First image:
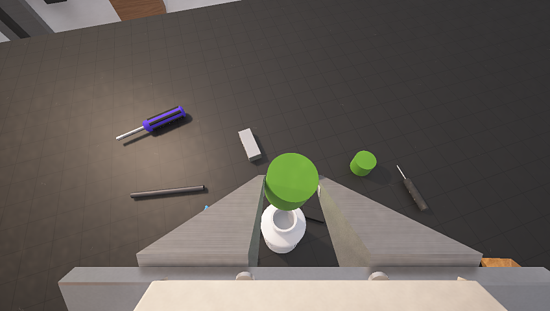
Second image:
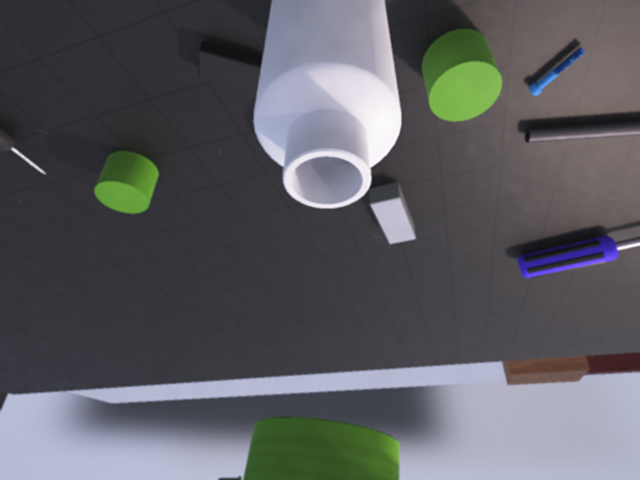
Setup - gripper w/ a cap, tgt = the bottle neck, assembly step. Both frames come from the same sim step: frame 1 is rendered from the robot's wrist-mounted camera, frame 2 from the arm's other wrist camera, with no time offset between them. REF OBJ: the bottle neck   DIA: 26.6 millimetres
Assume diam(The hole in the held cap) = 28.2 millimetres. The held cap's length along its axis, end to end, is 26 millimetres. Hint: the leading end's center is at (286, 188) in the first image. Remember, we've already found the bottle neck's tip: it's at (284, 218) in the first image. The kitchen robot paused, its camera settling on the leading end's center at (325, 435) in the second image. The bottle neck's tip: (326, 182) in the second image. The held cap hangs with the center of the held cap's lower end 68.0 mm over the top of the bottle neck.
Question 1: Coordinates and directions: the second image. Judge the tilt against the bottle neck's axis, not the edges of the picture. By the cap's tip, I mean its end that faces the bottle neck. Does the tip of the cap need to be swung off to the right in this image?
No.

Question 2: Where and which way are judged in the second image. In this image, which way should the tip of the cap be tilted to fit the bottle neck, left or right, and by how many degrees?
Left, 6 degrees

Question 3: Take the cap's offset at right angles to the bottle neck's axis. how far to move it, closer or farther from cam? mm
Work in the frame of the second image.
closer, 6 mm

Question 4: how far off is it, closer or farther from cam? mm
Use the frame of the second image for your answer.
farther, 6 mm

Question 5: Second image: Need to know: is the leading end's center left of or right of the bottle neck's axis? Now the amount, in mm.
0 mm

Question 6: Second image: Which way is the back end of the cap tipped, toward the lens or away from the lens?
Toward the lens

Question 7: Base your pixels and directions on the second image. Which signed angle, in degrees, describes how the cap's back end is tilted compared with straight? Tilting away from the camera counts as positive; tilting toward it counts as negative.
-3°
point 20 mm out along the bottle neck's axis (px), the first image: (284, 213)
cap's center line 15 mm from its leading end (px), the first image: (290, 181)
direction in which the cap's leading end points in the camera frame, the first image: [-0.11, 0.41, 0.91]
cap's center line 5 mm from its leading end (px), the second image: (323, 461)
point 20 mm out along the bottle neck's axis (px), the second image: (326, 237)
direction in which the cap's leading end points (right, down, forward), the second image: [0.12, -0.80, 0.59]
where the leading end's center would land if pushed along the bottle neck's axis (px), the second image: (327, 194)
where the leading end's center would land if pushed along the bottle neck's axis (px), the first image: (283, 212)

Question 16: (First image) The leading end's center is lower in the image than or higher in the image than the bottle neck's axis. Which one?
higher
